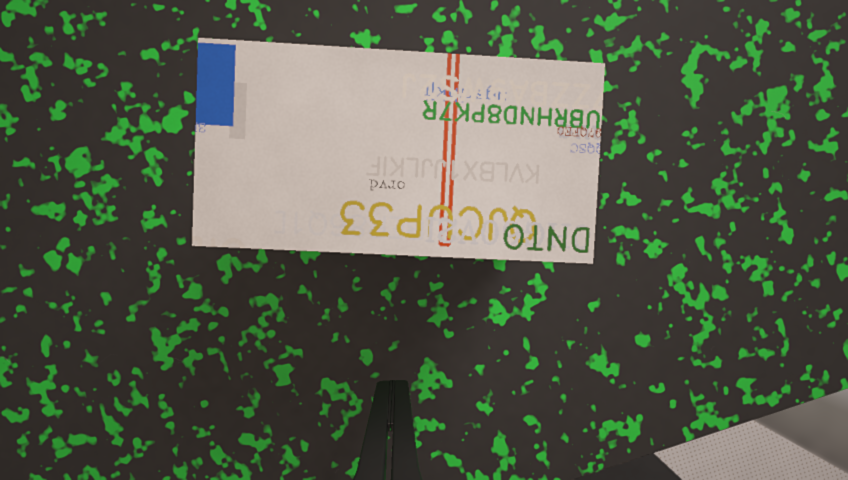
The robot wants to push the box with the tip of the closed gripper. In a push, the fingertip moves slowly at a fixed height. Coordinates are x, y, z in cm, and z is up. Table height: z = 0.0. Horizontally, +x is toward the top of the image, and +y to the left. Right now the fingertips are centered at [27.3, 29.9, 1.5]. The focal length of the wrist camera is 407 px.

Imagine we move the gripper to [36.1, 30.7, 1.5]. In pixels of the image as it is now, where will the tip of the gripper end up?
[374, 192]

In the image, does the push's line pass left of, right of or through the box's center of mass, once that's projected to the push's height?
Left of it

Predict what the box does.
It slides, and turns clockwise by about 10° (seen from above).
